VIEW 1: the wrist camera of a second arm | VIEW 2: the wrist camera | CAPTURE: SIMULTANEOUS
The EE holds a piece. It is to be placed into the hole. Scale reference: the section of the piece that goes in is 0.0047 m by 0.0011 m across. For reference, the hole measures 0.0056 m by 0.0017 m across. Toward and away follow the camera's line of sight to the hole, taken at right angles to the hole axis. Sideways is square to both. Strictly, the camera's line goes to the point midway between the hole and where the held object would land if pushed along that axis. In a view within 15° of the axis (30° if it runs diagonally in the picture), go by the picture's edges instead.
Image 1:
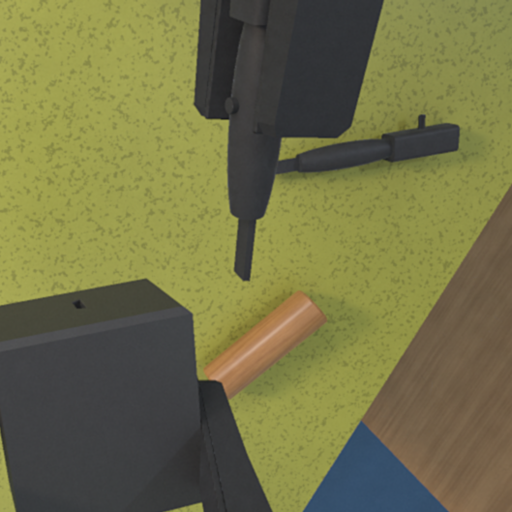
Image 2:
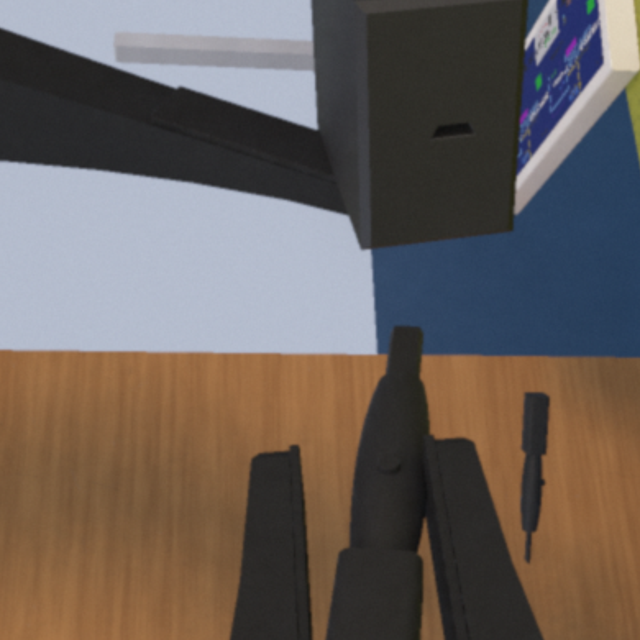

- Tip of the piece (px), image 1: x=241, y=275
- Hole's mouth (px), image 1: x=79, y=304
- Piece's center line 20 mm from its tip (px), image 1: x=251, y=173
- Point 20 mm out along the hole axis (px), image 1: x=65, y=196
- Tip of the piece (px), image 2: x=407, y=329
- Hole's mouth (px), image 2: x=453, y=130
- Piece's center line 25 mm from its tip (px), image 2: x=394, y=451
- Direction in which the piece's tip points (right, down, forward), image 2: [0.12, -0.55, 0.82]
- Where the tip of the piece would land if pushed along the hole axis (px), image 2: x=404, y=321
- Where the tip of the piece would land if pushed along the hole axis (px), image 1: x=241, y=285
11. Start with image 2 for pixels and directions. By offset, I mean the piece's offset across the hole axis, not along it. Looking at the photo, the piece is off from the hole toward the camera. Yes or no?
No
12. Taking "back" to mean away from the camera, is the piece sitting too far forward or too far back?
too far back
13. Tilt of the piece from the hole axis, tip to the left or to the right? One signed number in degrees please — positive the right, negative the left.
15
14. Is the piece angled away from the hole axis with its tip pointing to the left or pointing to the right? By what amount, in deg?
15 degrees right
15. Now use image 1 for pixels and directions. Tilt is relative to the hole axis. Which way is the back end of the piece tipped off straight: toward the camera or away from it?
The back end is tipped toward the camera.
